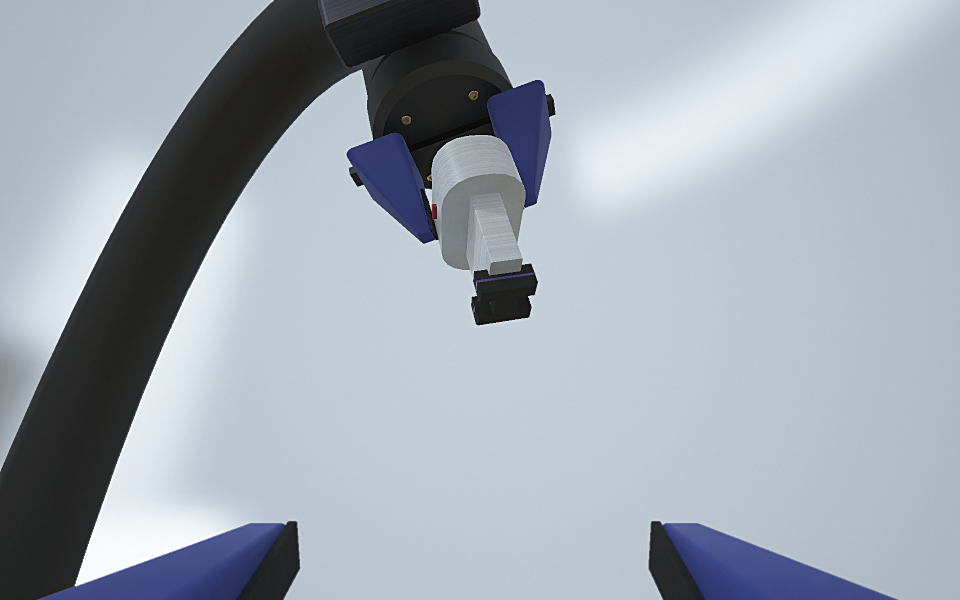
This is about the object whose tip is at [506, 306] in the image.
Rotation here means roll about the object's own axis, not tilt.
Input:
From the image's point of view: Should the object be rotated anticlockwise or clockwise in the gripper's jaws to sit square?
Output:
anticlockwise
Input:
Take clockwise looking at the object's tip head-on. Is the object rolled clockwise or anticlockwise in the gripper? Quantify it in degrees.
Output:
17.7 deg clockwise
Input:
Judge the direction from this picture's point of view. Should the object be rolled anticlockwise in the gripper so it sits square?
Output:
yes
